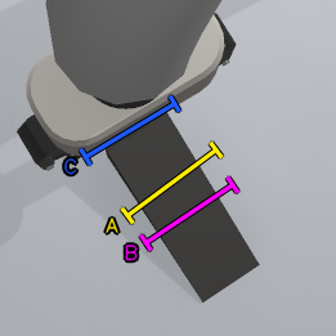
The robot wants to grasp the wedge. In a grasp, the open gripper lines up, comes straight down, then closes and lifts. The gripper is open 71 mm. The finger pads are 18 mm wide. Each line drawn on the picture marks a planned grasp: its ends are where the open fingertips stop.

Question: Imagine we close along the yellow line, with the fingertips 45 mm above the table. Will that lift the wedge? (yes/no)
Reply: no
